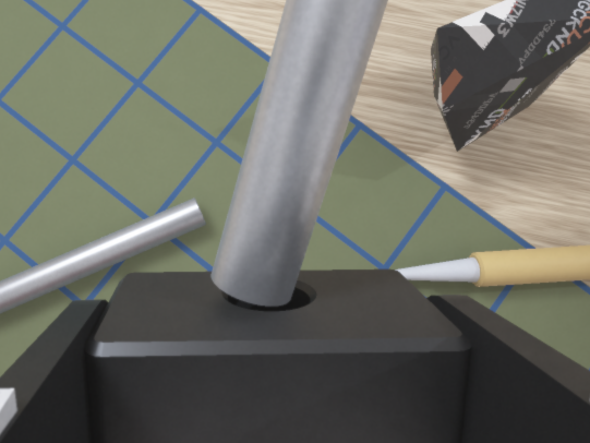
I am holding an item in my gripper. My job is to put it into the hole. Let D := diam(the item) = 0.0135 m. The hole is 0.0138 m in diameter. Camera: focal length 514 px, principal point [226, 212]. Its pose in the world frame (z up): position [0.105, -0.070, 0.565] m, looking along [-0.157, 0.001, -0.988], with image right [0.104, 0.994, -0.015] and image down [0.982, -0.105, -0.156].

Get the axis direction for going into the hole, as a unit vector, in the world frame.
[0.92, -0.09, -0.37]
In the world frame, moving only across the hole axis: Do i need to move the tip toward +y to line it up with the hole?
yes
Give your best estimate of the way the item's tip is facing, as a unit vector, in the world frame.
[0.84, -0.35, -0.42]
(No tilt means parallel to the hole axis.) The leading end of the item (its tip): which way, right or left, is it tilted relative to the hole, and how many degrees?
Left, 15°
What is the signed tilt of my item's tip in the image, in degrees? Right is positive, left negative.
-15°
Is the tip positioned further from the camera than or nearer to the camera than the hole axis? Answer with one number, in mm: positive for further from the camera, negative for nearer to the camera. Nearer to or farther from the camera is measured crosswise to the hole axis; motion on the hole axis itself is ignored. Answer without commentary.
-2
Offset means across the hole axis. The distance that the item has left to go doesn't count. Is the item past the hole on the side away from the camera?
No
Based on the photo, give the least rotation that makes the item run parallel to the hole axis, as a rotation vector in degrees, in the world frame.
[5, -4, 14]
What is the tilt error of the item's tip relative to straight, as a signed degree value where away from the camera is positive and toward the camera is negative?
+3°
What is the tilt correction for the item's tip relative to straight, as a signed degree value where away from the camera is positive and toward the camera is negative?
-3°
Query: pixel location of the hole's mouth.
[268, 292]
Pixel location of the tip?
[251, 284]
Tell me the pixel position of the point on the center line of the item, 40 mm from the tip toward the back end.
[326, 33]
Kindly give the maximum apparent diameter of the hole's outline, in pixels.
83 px
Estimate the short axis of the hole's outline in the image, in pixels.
31 px
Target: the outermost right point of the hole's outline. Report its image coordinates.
[310, 292]
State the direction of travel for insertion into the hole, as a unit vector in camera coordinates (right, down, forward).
[0.01, 0.97, 0.22]
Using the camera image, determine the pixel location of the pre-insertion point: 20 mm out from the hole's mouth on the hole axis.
[270, 173]
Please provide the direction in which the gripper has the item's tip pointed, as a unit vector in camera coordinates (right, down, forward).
[-0.25, 0.93, 0.28]
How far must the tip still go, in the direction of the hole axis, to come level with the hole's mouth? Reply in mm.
2 mm
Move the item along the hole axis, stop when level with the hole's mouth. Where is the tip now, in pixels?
[251, 296]
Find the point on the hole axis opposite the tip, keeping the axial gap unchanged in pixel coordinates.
[268, 281]
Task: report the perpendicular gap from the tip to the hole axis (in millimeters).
3 mm
